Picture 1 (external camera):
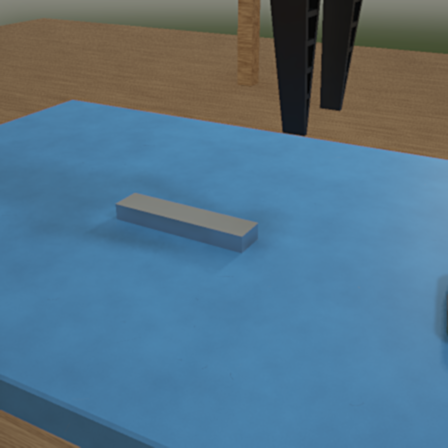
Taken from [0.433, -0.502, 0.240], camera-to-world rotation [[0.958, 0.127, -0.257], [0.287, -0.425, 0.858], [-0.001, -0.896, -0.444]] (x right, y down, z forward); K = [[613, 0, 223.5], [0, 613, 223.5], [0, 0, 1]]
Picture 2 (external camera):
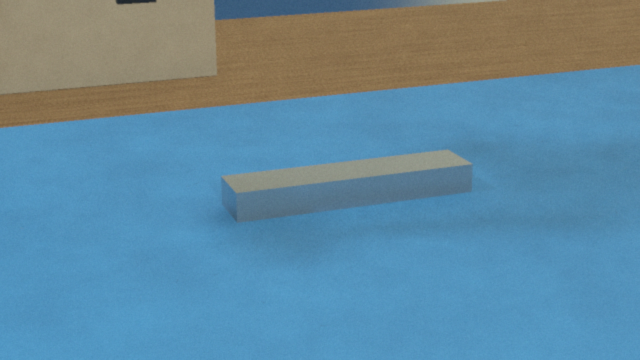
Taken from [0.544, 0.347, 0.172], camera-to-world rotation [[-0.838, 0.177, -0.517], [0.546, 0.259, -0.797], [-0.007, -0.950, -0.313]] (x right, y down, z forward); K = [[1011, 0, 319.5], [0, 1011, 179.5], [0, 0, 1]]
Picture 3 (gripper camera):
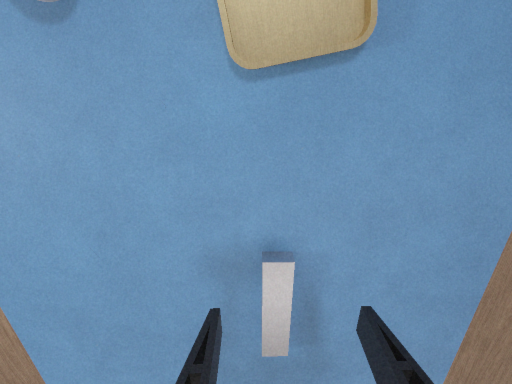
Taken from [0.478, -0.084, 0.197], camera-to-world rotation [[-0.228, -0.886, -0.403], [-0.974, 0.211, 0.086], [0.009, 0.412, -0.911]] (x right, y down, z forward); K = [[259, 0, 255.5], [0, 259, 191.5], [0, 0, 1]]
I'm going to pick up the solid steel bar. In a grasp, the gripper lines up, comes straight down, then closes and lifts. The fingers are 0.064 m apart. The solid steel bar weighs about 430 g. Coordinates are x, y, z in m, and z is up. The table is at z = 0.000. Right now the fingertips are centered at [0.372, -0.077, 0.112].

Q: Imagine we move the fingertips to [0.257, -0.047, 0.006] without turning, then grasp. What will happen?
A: It's held firmly, and lifts cleanly.

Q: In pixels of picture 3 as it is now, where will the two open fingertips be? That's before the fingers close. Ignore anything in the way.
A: [236, 314] and [298, 313]

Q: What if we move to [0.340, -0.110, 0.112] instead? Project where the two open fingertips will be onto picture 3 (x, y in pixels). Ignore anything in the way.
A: [301, 353] and [428, 351]

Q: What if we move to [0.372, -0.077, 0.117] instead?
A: [219, 331] and [363, 329]
